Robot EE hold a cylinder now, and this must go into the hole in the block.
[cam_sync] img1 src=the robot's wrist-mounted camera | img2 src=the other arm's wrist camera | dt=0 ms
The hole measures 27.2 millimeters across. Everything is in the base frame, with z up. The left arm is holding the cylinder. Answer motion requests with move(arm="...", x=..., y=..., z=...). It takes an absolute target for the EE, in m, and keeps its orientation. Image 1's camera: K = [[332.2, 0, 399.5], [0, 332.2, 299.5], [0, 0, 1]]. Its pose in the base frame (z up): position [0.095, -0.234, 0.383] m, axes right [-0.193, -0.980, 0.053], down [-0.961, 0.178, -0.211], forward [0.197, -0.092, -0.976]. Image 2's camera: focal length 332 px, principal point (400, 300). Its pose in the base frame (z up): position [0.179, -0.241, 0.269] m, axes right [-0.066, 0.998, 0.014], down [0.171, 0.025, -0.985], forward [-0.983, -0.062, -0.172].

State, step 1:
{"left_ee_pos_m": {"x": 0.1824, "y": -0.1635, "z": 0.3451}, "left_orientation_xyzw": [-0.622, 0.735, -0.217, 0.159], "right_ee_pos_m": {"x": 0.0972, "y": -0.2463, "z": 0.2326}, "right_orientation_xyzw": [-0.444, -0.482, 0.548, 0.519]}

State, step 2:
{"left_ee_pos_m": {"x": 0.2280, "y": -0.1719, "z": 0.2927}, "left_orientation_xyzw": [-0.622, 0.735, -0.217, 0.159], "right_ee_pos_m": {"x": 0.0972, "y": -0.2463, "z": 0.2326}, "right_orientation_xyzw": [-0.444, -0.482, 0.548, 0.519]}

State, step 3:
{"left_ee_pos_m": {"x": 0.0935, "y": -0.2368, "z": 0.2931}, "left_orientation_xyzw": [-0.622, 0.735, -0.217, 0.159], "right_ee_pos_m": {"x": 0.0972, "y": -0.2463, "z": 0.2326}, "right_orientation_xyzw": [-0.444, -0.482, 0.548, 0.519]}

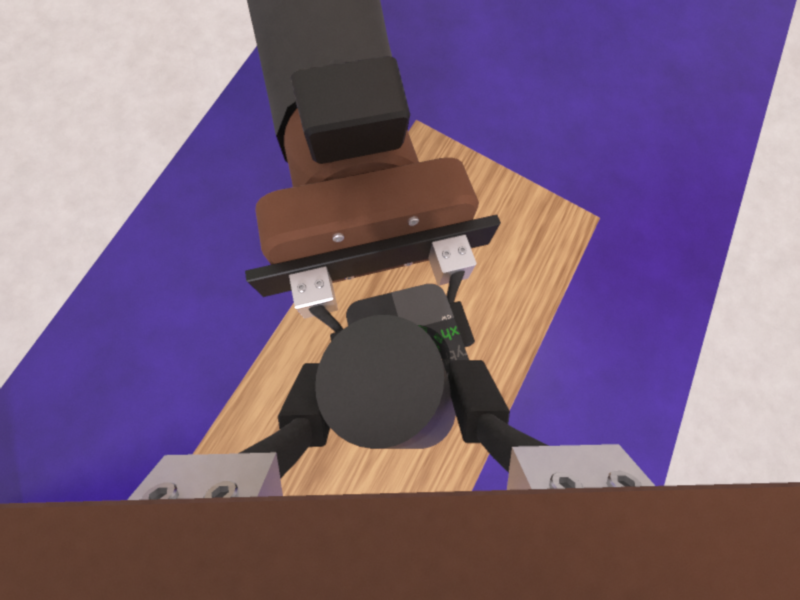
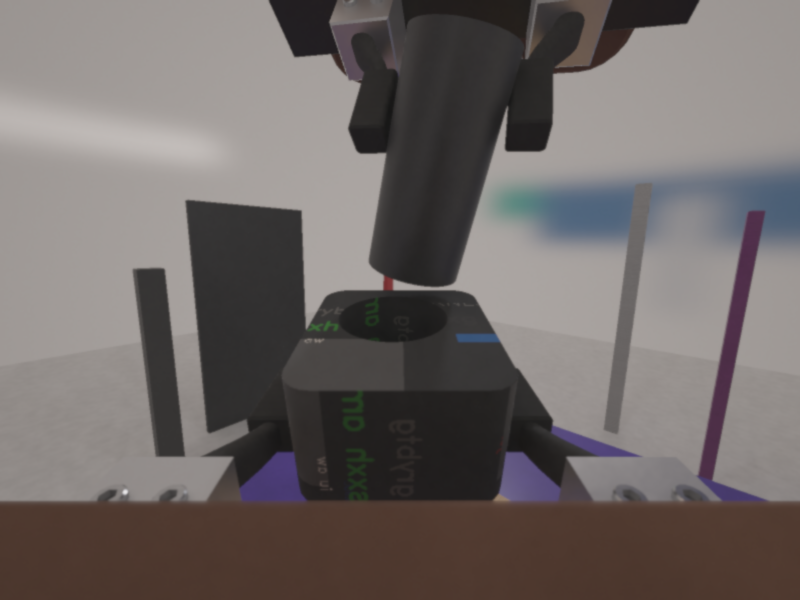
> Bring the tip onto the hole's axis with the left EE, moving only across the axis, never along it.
move(arm="left", x=0.1124, y=-0.2410, z=0.2891)
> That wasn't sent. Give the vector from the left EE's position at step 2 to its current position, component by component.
{"x": -0.1345, "y": -0.0649, "z": 0.0004}
